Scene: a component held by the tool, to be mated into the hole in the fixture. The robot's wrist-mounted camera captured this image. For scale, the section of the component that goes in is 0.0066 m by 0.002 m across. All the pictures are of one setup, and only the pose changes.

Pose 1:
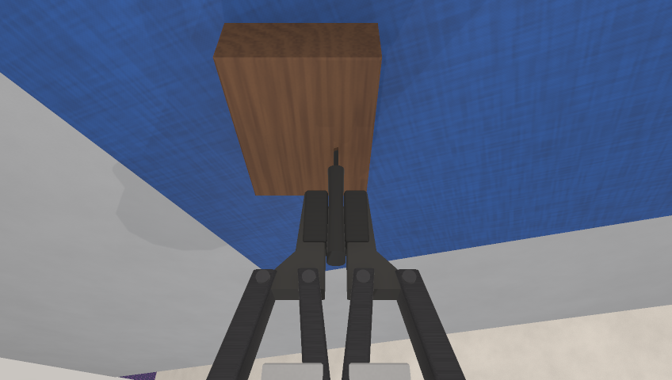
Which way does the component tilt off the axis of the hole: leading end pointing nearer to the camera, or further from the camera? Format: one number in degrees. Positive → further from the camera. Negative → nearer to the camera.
0.0

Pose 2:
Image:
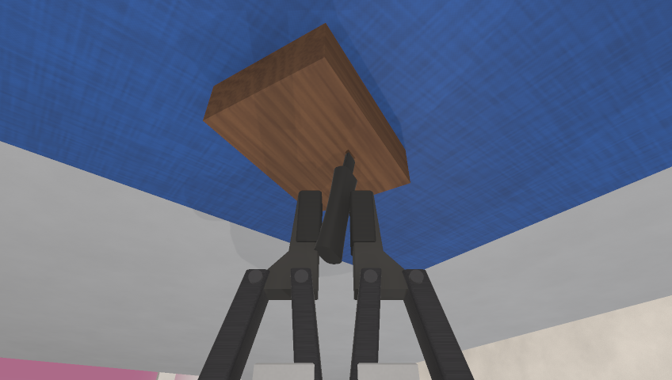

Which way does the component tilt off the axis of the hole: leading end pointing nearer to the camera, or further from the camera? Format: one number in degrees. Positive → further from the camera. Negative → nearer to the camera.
+3.5

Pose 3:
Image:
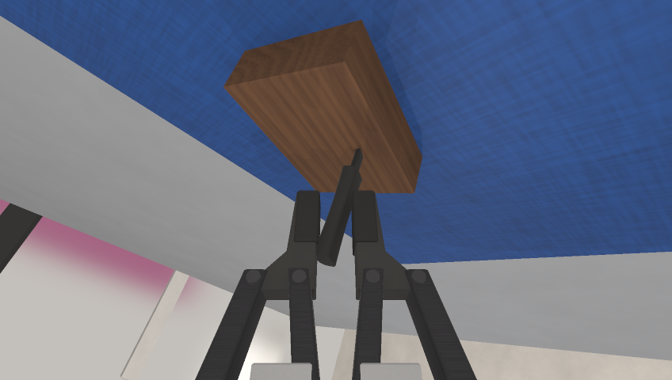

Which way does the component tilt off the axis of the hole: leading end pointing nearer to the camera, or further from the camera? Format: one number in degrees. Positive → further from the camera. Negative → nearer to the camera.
-0.3

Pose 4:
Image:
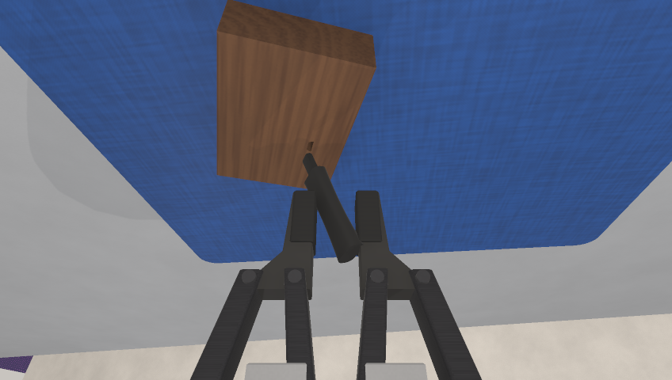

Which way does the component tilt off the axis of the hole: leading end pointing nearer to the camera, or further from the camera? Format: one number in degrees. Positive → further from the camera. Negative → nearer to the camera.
+2.7

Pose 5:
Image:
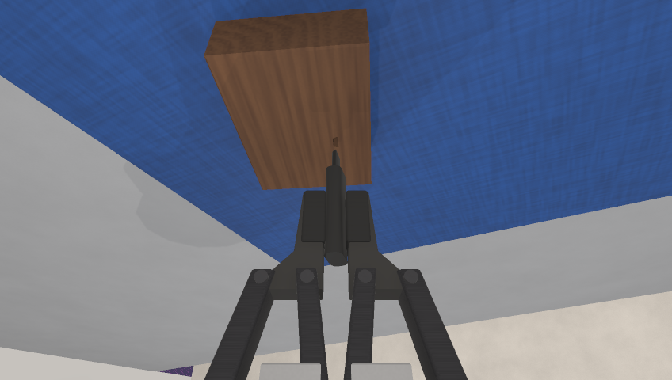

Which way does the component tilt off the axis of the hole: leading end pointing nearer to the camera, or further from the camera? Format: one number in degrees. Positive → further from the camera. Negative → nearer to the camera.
+0.1

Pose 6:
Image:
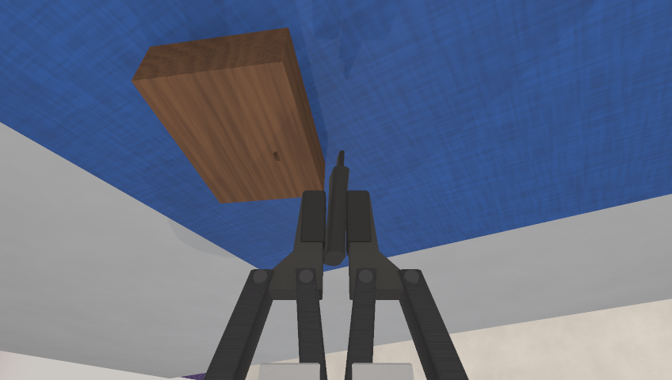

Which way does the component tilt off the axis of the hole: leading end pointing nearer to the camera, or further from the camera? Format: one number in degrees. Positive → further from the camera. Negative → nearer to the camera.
-0.5

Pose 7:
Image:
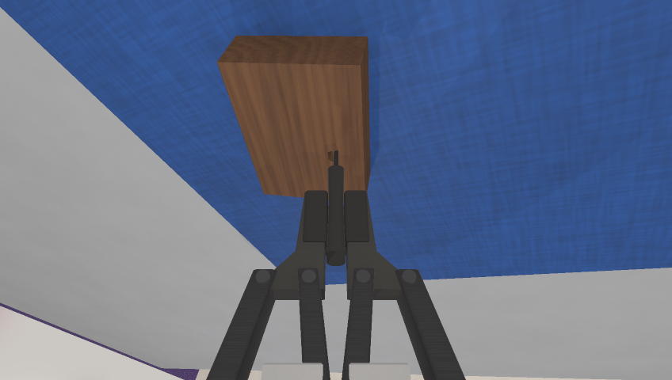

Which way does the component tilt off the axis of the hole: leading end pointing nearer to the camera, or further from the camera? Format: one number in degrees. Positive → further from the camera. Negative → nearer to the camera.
-1.8

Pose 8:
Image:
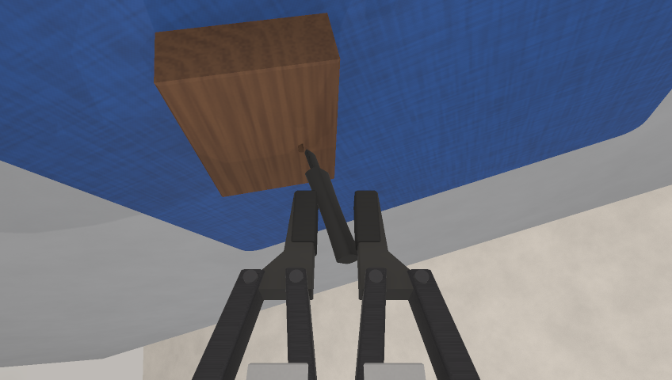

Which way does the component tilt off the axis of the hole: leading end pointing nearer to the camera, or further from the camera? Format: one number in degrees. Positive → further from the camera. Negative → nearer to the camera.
+1.7
